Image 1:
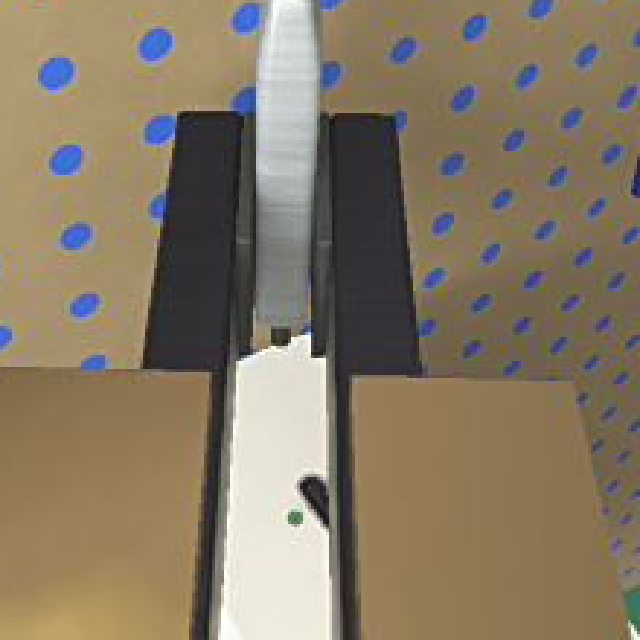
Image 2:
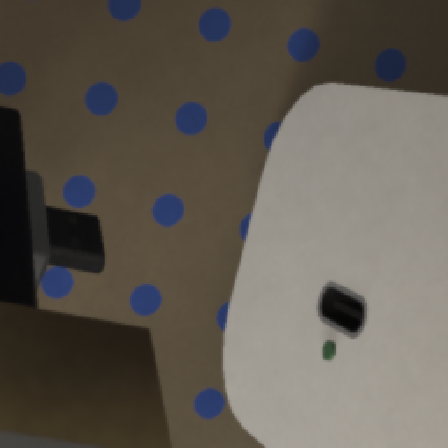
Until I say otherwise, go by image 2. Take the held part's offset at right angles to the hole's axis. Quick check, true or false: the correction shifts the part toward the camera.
True

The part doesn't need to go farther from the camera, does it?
No, it doesn't.

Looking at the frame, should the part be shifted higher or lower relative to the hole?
Lower
